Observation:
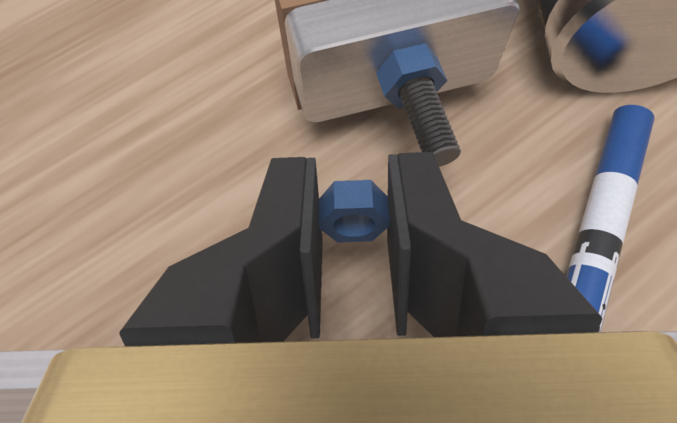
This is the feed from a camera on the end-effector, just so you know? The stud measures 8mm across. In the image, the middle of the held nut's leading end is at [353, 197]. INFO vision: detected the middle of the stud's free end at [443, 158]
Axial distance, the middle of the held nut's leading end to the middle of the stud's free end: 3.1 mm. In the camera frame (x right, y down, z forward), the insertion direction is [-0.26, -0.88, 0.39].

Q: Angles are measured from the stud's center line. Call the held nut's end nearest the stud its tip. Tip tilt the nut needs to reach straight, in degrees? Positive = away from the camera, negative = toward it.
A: -13°
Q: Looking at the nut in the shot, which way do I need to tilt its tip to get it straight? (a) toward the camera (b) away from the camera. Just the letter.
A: a
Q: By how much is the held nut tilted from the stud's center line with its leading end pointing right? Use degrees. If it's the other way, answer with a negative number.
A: 11
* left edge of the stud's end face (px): [426, 164]
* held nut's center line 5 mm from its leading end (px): [354, 218]
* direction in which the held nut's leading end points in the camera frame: [-0.02, -0.84, 0.55]
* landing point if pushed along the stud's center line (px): [349, 184]
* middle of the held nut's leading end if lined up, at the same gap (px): [448, 170]
